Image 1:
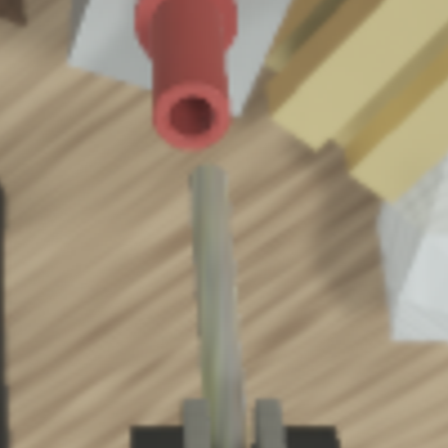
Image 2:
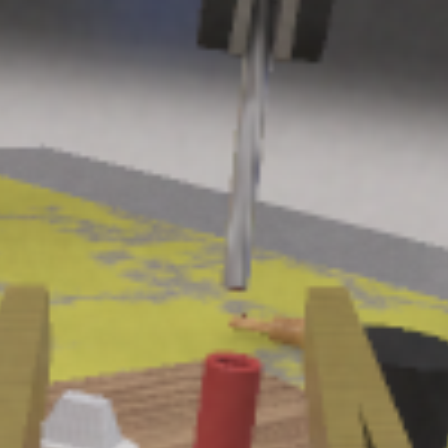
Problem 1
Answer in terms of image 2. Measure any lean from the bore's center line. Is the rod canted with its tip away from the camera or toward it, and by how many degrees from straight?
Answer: Tip toward the camera, 12°
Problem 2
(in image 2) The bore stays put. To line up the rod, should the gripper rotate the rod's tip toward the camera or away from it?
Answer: Rotate the tip 12° away from the camera.
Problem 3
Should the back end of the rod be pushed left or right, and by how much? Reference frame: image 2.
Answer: Right, 2°
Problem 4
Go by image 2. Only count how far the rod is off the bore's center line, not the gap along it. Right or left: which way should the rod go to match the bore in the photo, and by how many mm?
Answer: Right, 1.4 mm
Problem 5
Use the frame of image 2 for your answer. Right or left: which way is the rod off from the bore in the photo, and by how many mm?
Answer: Left, 1.4 mm
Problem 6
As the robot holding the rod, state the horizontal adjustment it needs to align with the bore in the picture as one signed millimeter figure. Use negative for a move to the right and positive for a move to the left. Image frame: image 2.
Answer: -1.4 mm
